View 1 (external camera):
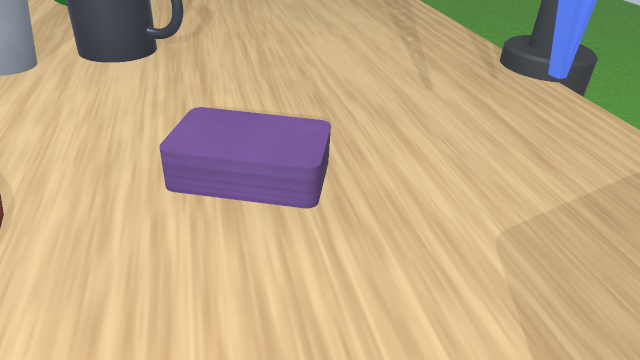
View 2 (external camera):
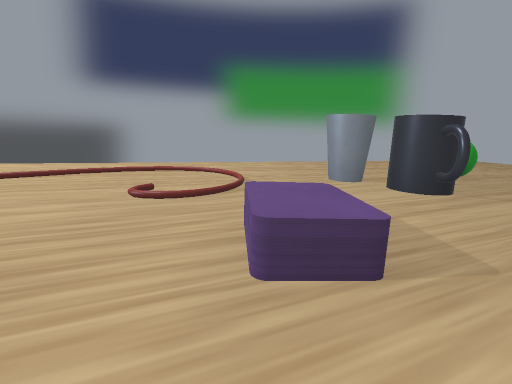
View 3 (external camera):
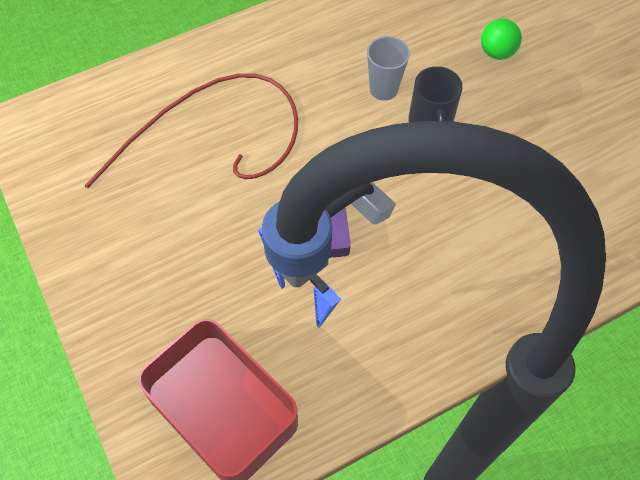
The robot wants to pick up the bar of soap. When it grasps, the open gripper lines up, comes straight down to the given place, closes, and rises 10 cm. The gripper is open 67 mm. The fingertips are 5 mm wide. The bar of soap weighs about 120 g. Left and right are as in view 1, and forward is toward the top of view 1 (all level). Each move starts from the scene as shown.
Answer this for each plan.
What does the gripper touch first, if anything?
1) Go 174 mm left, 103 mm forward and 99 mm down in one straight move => The bar of soap
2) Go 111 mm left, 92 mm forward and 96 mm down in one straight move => The bar of soap
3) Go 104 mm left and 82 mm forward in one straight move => Nothing
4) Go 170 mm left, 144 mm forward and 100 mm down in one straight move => The bar of soap
